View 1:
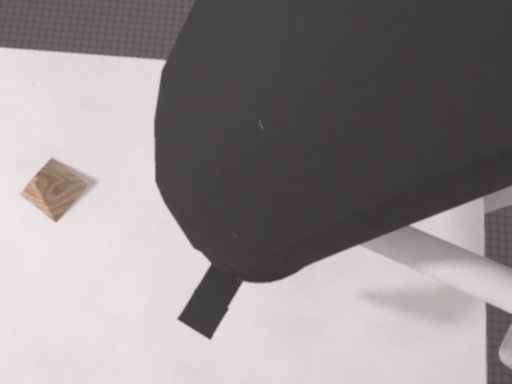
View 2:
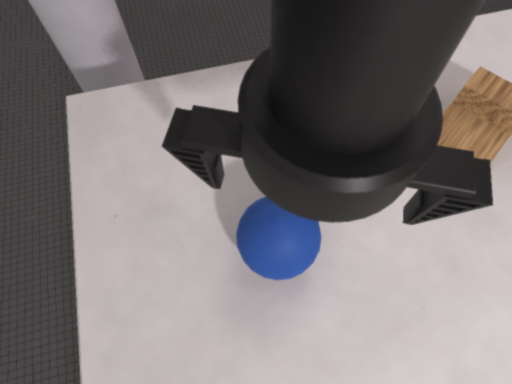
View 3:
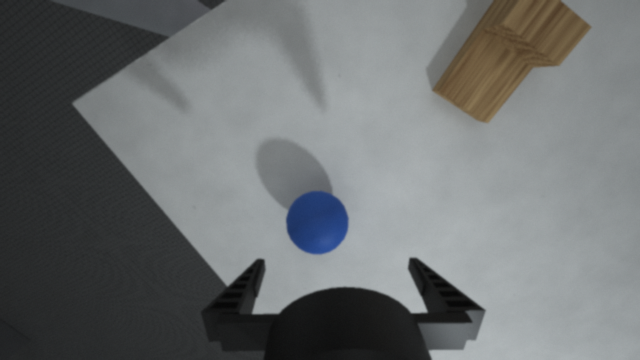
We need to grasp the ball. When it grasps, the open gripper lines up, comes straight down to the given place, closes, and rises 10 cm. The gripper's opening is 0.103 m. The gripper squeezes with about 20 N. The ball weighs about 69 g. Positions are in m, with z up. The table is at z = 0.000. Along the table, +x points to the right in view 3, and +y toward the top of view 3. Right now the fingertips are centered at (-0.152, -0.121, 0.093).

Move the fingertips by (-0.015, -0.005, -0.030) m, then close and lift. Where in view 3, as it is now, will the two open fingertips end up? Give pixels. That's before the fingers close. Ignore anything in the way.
(256, 244) and (378, 243)

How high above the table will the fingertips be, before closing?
0.063 m

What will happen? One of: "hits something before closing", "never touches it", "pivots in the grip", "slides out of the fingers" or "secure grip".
never touches it
